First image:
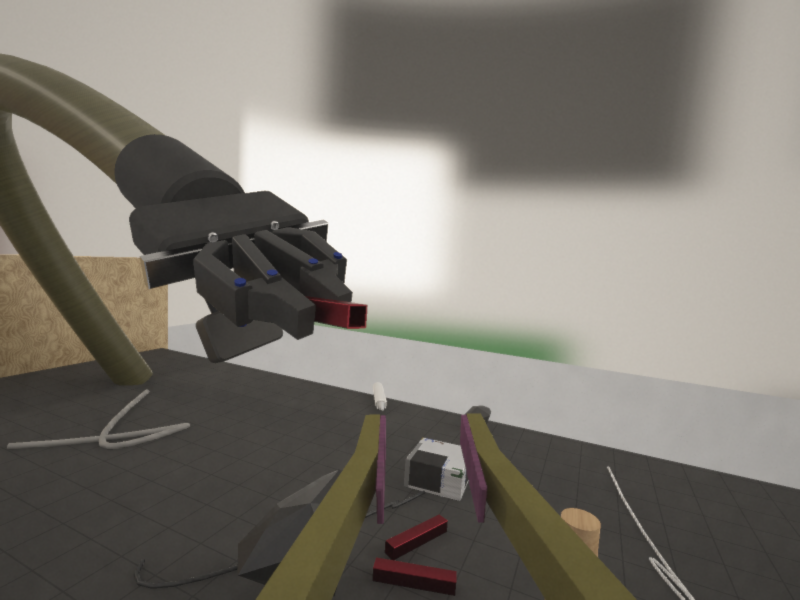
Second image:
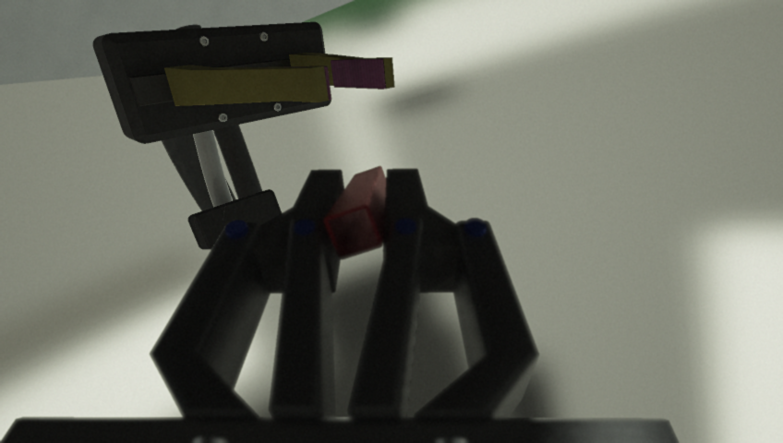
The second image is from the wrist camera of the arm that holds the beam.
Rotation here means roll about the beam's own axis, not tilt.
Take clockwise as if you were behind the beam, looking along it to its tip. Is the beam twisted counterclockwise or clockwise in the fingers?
counterclockwise
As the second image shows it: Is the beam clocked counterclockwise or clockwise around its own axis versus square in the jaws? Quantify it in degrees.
counterclockwise, 18.1 deg
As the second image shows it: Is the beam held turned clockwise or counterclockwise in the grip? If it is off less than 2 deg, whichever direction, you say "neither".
counterclockwise
